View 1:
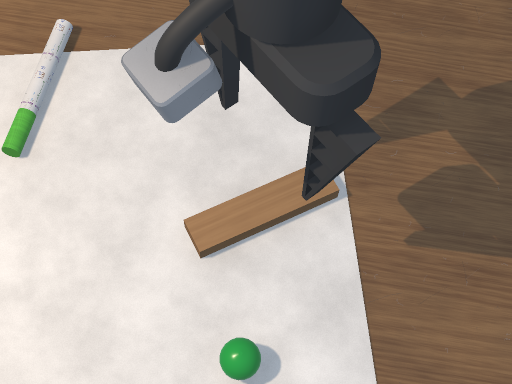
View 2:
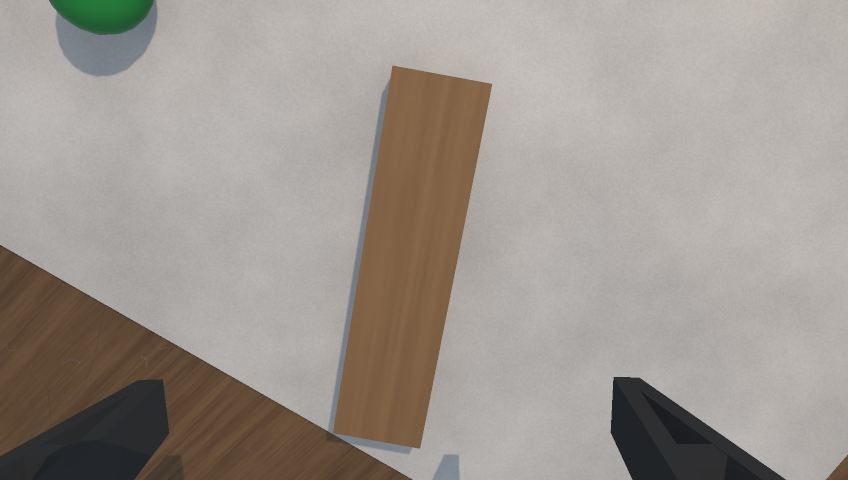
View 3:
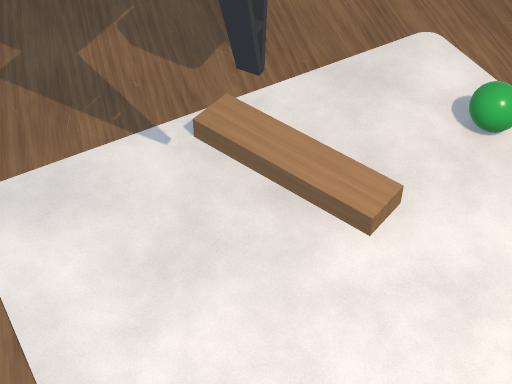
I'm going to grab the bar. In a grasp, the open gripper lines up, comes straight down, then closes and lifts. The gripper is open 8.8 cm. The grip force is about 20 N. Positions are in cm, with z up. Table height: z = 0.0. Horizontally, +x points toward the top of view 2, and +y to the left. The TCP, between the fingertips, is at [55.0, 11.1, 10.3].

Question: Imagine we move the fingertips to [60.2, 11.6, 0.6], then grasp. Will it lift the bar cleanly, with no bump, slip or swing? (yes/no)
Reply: yes

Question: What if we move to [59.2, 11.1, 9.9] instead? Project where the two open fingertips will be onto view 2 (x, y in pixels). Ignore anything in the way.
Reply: [155, 194] and [621, 187]
